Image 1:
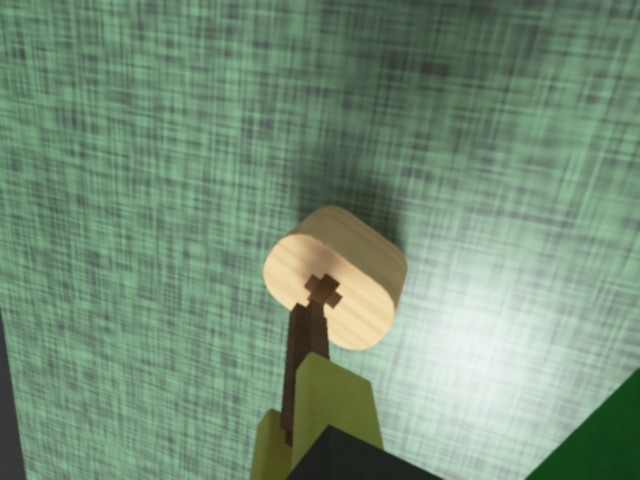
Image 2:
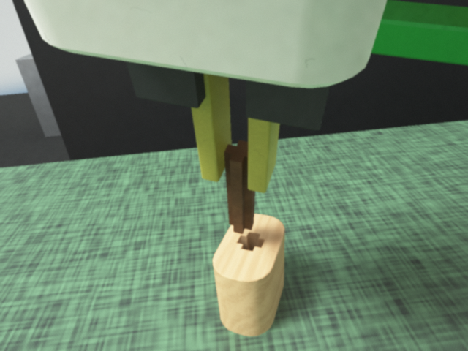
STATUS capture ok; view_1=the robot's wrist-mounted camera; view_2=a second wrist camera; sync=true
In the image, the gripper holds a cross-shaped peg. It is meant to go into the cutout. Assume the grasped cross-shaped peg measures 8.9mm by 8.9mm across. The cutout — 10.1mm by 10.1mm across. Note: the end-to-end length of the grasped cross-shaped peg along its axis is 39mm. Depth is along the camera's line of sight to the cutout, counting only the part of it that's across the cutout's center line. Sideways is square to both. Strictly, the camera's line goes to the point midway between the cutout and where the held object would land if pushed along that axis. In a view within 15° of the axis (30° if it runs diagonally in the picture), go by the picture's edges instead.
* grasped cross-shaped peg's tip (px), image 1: (308, 315)
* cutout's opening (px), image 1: (323, 291)
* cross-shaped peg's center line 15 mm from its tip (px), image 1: (308, 349)
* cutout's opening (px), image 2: (250, 241)
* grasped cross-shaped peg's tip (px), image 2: (241, 223)
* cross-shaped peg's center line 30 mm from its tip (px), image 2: (240, 170)
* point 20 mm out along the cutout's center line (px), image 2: (248, 199)
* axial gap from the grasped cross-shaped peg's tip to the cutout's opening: 8.5 mm
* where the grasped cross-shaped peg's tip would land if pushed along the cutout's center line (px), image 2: (242, 240)
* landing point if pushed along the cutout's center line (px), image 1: (318, 300)
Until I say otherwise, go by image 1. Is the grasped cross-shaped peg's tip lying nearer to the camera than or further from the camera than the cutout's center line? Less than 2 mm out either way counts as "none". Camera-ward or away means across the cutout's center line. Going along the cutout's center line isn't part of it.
further
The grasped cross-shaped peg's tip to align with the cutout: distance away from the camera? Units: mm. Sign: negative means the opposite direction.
-3.2
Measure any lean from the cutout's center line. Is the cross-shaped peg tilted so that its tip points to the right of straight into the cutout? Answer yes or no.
no
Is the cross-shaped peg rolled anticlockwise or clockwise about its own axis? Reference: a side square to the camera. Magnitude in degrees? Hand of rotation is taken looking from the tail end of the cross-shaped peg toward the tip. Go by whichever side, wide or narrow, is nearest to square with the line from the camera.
clockwise, 31 degrees
